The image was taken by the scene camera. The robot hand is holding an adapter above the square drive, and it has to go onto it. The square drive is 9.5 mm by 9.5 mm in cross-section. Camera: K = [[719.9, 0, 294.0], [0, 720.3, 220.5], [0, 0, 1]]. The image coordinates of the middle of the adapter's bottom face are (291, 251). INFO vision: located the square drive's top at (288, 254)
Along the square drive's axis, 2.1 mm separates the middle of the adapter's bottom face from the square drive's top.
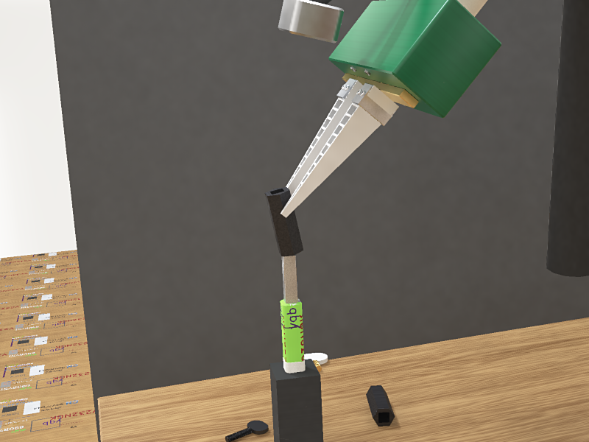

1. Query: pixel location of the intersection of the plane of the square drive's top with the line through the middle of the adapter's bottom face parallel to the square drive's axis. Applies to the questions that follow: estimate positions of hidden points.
(291, 254)
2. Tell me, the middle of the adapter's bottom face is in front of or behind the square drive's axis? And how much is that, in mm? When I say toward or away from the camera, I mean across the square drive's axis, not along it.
Hard to tell from this view: probably between 9.0 mm in front and 5.0 mm behind. I'd look again from closer, or from another side.
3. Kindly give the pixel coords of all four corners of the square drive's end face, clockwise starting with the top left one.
(281, 253), (293, 252), (295, 255), (283, 256)
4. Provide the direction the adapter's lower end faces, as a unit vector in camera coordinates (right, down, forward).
[0.22, 0.93, 0.30]
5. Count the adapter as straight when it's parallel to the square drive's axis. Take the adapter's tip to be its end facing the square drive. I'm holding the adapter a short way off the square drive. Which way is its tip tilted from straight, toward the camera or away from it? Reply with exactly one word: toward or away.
away
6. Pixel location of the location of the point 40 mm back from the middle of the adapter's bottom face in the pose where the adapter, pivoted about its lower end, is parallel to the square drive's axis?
(288, 199)
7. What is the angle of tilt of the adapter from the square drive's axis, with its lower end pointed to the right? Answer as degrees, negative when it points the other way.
9.9
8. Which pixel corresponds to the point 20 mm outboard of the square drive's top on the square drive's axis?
(287, 229)
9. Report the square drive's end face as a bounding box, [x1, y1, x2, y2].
[281, 252, 295, 256]
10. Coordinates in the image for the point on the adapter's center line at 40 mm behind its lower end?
(279, 202)
